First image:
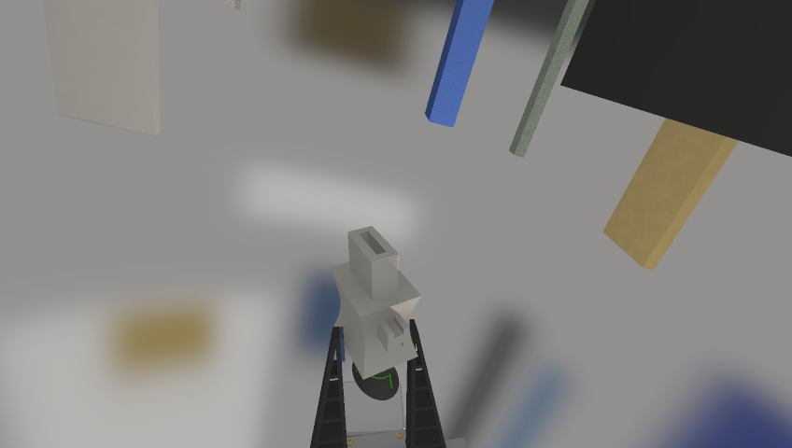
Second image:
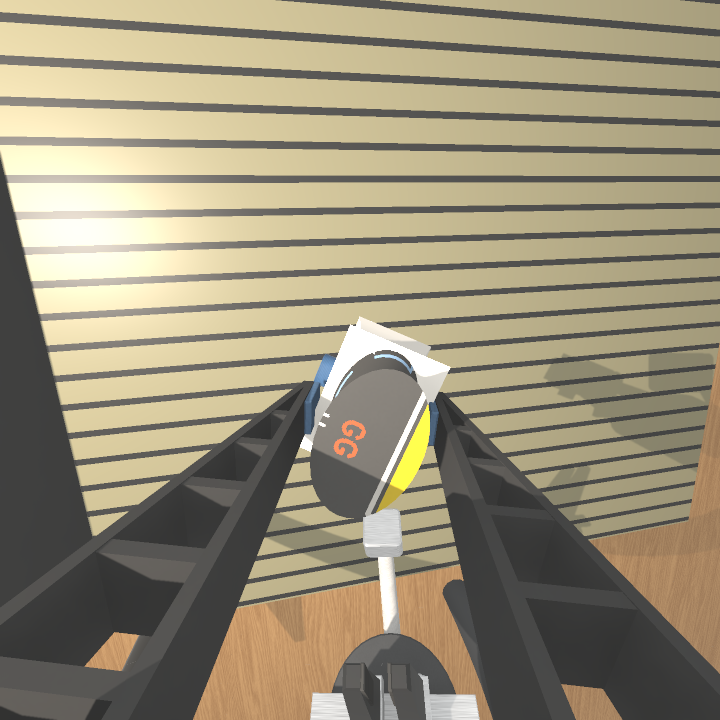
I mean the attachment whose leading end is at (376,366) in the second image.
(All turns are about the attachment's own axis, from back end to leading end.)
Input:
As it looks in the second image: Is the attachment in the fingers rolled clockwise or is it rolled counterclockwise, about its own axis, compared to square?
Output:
Clockwise

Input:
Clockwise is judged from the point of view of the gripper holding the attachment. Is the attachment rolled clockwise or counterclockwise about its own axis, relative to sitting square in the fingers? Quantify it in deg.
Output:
Clockwise, 19 deg

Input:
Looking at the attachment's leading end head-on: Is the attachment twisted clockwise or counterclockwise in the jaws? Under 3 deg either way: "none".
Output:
Counterclockwise

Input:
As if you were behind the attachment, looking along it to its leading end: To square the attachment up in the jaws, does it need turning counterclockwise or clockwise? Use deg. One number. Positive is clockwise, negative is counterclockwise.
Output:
-19

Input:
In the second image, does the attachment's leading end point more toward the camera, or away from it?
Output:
Away
